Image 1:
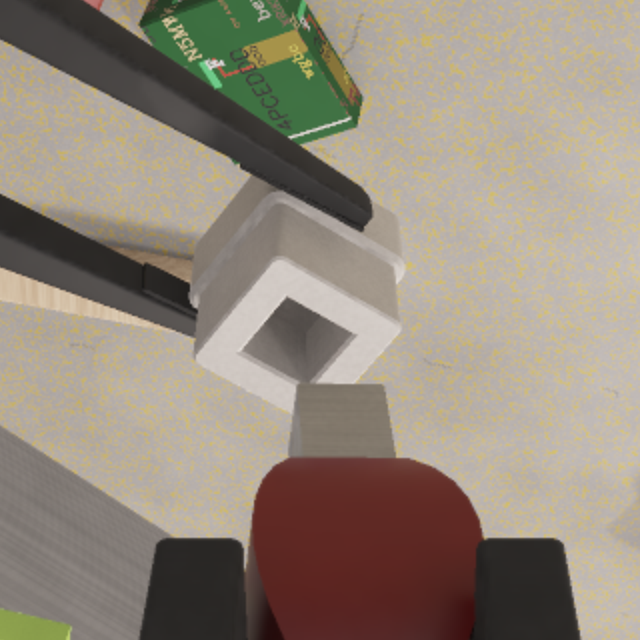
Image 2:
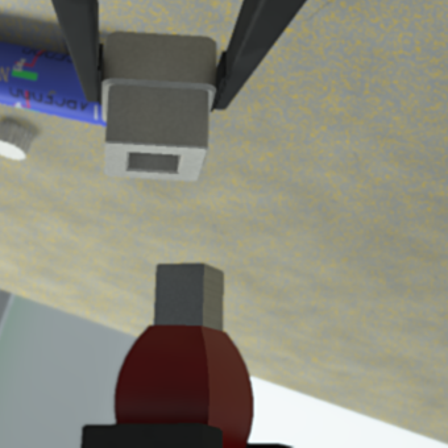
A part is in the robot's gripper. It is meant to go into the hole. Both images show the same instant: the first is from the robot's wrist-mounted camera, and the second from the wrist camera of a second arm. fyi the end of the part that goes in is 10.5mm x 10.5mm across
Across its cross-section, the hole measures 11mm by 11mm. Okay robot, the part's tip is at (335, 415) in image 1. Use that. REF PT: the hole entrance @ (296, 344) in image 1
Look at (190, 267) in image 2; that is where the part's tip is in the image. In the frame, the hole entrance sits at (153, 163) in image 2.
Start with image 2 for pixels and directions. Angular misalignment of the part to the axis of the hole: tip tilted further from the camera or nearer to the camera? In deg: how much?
4.5° nearer
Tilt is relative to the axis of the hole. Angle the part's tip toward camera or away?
away
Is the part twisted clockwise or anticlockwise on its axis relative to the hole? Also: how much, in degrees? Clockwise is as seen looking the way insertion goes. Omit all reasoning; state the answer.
29.2° anticlockwise
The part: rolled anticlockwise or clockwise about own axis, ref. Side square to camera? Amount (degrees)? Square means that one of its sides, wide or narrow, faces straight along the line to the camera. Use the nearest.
24.0° anticlockwise
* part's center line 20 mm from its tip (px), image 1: (351, 549)
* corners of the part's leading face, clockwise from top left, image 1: (298, 382), (381, 384), (371, 446), (290, 445)
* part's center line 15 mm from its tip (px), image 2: (188, 343)
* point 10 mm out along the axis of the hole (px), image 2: (152, 207)
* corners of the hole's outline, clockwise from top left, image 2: (129, 152), (181, 155), (177, 173), (127, 170)
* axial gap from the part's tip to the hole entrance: 22.1 mm
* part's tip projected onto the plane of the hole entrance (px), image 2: (192, 165)
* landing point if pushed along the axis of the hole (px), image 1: (331, 302)
